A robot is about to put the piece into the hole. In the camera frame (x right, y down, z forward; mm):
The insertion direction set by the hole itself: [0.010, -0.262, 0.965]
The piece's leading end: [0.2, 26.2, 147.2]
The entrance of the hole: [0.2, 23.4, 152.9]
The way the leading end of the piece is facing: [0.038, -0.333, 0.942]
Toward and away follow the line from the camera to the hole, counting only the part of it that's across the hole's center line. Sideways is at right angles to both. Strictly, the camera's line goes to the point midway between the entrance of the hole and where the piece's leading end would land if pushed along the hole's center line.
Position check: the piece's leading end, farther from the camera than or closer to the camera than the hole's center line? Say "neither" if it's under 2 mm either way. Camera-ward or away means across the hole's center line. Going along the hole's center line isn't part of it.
neither
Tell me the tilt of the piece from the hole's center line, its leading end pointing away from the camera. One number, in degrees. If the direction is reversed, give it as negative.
-4
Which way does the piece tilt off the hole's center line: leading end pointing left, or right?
right
